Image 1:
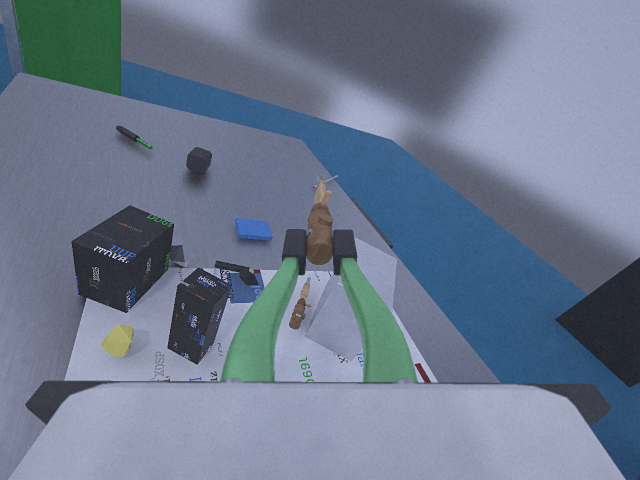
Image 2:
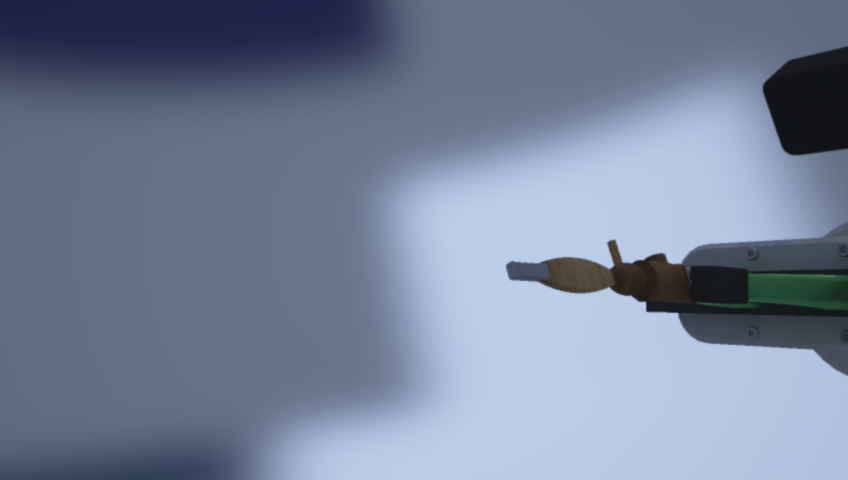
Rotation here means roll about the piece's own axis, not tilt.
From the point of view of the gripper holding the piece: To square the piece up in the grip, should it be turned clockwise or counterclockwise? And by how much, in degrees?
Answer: Counterclockwise, 21.8 degrees
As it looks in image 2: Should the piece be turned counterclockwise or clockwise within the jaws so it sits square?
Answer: Clockwise
